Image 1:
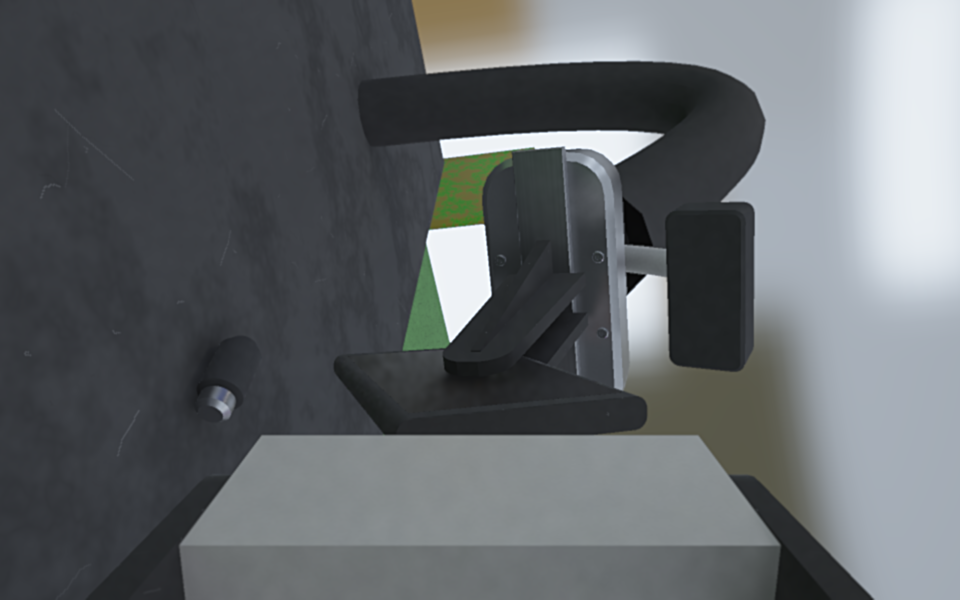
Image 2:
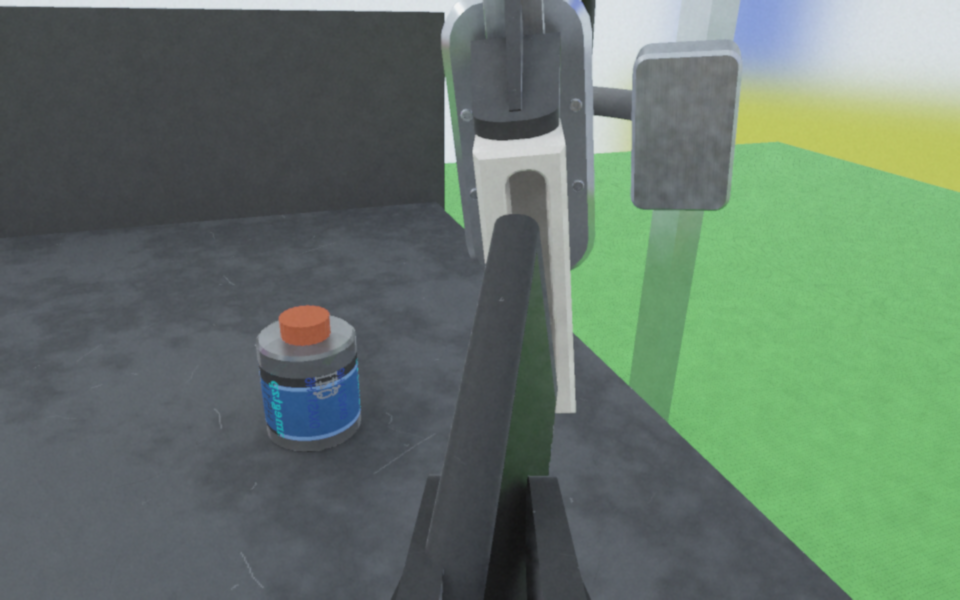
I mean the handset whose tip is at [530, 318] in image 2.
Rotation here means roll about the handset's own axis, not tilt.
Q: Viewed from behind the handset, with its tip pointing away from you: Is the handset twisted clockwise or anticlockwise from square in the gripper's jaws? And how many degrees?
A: 8° anticlockwise

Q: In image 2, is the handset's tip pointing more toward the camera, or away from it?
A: Away

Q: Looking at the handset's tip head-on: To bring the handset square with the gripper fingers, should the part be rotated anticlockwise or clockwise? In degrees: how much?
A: 8° anticlockwise

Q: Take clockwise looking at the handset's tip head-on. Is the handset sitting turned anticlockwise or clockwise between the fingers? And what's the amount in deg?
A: 8° clockwise
